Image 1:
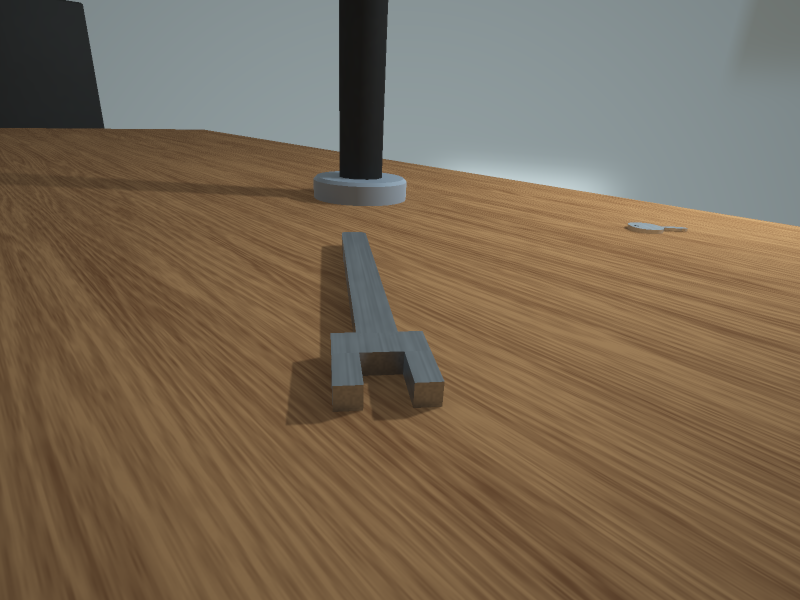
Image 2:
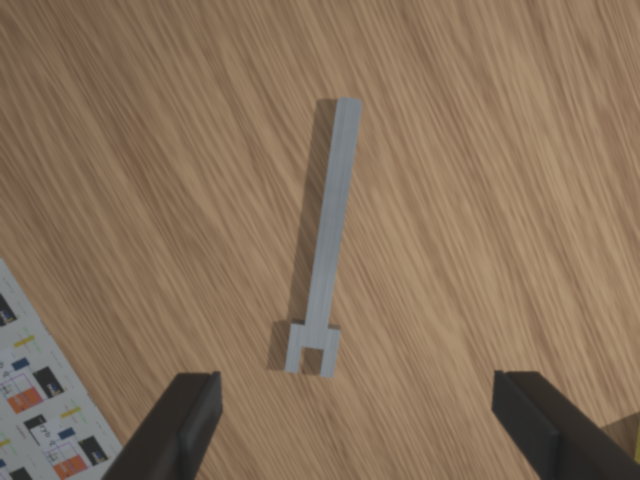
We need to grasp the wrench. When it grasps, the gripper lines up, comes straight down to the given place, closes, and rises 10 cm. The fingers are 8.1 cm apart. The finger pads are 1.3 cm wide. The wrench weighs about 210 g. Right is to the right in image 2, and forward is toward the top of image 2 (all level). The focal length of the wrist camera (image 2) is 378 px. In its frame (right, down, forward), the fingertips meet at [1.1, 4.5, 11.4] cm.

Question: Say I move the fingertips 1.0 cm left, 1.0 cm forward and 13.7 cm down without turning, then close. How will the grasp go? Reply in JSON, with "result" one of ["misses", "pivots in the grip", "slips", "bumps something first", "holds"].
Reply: {"result": "holds"}

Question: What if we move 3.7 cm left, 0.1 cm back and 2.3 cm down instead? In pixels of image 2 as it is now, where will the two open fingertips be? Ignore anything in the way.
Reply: [137, 356] and [361, 355]

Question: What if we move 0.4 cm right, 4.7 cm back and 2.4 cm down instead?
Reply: [253, 466] and [463, 465]

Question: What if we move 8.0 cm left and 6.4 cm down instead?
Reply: [87, 313] and [259, 312]
